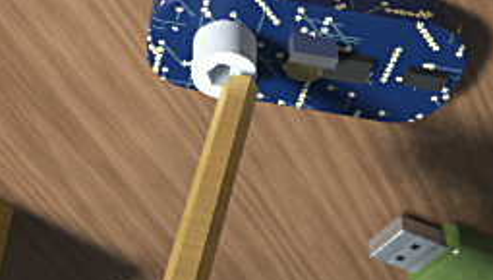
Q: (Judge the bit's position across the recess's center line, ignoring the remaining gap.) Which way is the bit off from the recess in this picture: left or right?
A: right

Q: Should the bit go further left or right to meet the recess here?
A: left

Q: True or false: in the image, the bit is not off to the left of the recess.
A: True

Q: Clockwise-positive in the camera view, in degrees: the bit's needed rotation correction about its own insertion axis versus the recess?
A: 10°

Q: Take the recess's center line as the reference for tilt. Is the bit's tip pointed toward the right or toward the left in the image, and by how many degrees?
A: Toward the right, 11°
